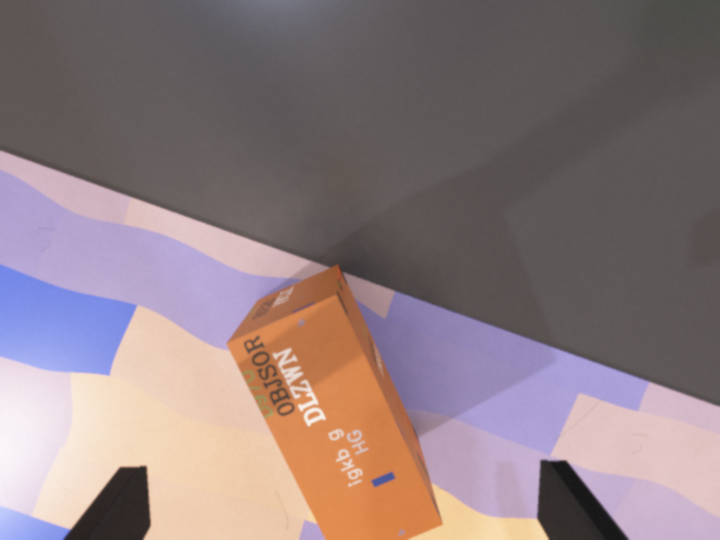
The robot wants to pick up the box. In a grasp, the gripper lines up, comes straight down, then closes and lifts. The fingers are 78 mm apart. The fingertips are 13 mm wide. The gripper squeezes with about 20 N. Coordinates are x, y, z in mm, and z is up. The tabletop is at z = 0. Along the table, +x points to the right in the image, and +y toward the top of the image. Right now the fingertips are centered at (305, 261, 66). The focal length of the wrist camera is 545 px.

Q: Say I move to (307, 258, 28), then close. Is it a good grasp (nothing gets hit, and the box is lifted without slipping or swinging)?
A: Yes

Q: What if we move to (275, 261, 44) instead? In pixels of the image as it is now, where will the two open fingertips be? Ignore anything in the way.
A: (55, 443) and (382, 439)

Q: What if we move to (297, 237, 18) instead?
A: (186, 479) and (451, 475)

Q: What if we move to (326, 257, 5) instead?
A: (286, 393) and (534, 390)

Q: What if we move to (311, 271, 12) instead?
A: (232, 358) and (495, 355)

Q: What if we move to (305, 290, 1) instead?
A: (216, 286) and (468, 285)

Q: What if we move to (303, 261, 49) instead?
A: (167, 453) and (504, 448)

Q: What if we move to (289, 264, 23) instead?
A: (145, 396) and (428, 393)
